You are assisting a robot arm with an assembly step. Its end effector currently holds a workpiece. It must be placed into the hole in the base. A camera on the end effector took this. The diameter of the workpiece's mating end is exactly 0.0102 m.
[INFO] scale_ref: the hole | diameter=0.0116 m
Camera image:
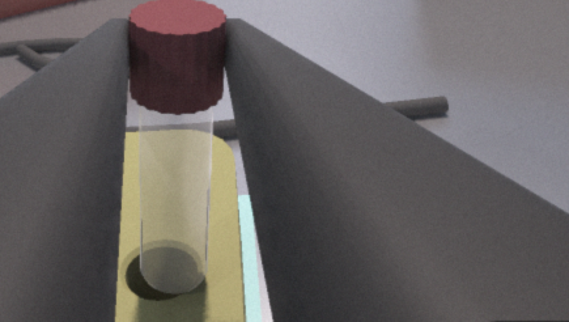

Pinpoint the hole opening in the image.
[160, 268]
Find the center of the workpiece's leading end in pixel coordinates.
[173, 271]
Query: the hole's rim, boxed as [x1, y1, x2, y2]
[124, 243, 197, 296]
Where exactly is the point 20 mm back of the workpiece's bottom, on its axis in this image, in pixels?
[175, 159]
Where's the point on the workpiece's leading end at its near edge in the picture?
[177, 293]
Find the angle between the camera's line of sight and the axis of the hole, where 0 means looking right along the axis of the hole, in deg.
47
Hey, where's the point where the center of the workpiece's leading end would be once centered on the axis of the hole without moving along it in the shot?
[159, 259]
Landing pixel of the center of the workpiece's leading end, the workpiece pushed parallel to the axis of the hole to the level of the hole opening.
[174, 280]
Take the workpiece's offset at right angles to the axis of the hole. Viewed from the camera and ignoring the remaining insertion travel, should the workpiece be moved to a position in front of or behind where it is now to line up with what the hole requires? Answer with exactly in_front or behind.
behind
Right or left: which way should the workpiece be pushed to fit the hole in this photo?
It should be pushed to the left.
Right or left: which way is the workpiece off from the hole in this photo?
It's off to the right.
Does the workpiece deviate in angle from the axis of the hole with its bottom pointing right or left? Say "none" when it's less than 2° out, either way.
left
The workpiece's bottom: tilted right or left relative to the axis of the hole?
left
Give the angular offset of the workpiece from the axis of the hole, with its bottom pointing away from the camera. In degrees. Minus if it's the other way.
-1
